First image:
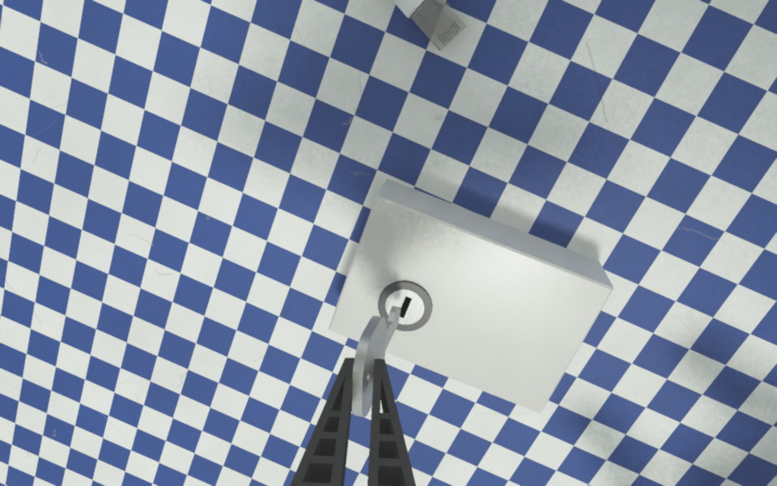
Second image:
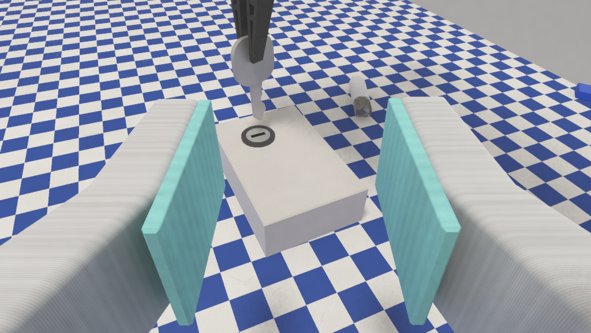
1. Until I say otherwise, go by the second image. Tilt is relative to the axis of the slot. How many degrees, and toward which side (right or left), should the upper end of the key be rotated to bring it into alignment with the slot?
3.1° to the right

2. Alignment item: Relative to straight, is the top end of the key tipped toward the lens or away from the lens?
The top end is tipped 4.4° away from the lens.

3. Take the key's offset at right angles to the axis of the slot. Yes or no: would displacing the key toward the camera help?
Yes

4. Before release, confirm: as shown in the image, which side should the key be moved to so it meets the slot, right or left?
Left

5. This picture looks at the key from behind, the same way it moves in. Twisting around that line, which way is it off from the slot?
Counterclockwise.
